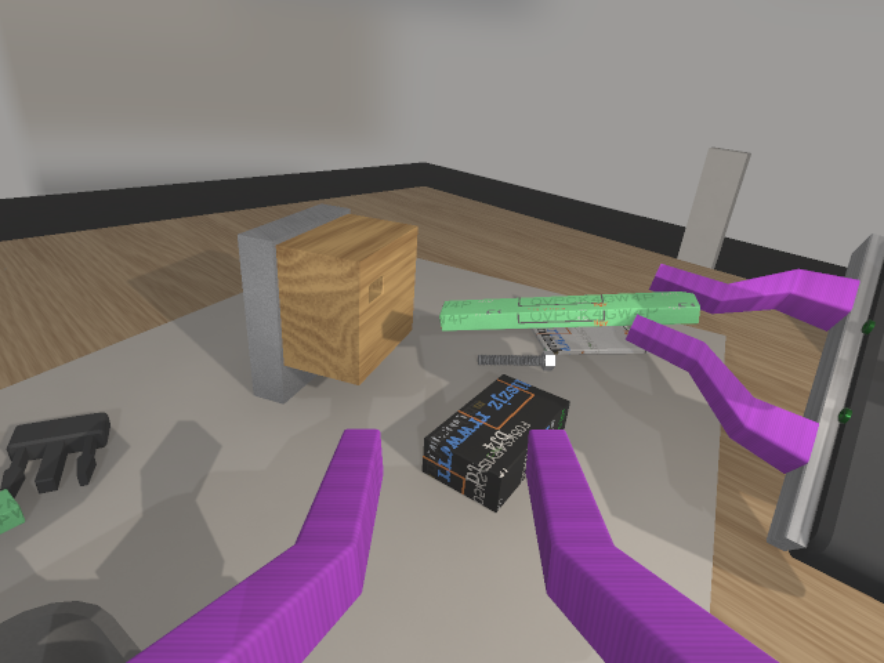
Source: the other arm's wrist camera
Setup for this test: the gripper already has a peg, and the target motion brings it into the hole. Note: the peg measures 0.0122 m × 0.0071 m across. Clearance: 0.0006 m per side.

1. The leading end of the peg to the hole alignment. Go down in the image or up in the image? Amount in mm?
up, 4.5 mm
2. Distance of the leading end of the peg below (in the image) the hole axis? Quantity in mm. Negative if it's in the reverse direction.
4.5
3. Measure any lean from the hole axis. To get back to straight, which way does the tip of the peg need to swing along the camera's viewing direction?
Away from the camera
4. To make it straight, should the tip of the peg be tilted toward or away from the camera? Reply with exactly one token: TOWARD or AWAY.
AWAY
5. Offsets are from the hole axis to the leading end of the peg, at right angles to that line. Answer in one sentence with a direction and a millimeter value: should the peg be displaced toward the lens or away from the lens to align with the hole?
It should be displaced 4.5 mm away from the lens.
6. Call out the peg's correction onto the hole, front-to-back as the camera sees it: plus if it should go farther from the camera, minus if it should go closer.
+4.5 mm
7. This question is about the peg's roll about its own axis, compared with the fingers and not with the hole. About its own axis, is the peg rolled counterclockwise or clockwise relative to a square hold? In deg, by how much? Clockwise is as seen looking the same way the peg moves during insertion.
clockwise, 29°
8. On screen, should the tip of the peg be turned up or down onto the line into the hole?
up
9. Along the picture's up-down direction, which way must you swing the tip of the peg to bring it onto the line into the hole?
Upward
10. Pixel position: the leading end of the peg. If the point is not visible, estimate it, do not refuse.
[443, 315]
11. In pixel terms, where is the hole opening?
[376, 289]
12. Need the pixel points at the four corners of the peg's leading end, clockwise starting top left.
[444, 300], [446, 315], [441, 331], [438, 315]
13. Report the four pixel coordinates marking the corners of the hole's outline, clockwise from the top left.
[369, 285], [383, 275], [383, 293], [369, 304]
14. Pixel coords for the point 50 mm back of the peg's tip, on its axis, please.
[572, 311]
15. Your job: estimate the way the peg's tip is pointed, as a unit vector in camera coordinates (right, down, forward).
[-0.98, 0.03, 0.21]
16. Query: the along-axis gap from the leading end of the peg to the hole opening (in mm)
32.1 mm
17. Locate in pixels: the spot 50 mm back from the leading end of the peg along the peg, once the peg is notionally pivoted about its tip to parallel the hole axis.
[569, 343]
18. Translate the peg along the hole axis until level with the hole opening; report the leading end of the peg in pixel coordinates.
[369, 299]
